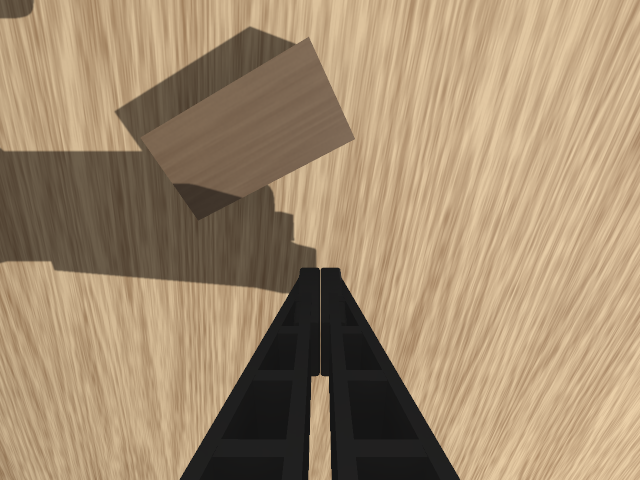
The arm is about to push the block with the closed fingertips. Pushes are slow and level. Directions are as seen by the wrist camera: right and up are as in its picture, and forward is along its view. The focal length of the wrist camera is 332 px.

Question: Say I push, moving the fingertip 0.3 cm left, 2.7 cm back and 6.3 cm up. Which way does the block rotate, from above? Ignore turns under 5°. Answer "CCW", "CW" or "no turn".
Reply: CCW
